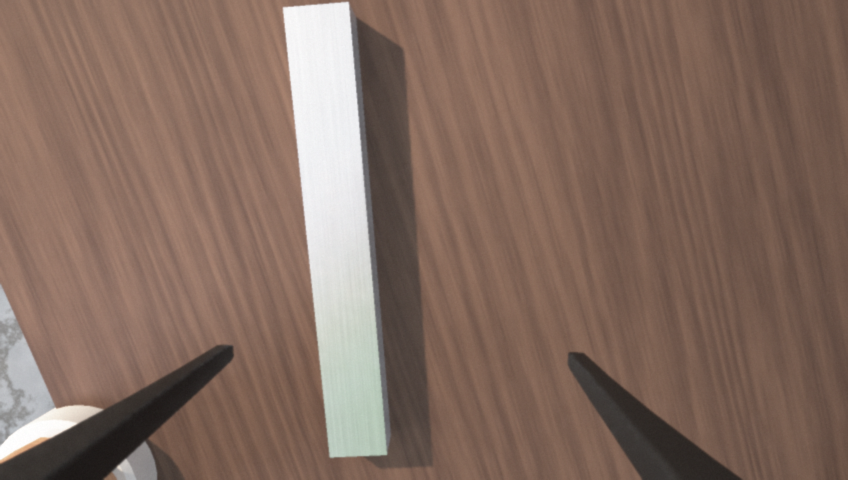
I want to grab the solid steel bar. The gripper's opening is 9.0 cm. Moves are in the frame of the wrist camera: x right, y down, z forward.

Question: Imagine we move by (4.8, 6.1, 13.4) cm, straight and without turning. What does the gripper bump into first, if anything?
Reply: Nothing

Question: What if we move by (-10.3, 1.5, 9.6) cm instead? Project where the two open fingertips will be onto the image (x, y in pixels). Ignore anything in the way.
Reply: (107, 333) and (289, 337)

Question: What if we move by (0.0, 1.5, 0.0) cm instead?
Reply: (233, 407) and (567, 416)

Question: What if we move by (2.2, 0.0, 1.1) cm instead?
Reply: (325, 341) and (632, 348)

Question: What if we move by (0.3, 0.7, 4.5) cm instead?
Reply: (293, 339) and (535, 344)

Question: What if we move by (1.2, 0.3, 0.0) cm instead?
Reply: (278, 363) and (613, 371)
